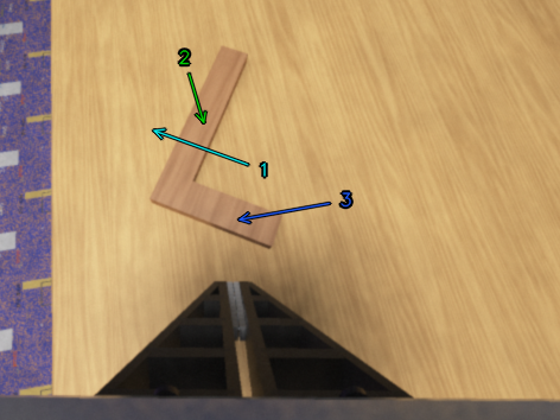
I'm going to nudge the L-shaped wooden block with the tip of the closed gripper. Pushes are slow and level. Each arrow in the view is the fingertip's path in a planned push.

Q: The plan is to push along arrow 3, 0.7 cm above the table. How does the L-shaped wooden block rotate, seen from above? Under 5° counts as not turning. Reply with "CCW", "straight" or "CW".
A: CW
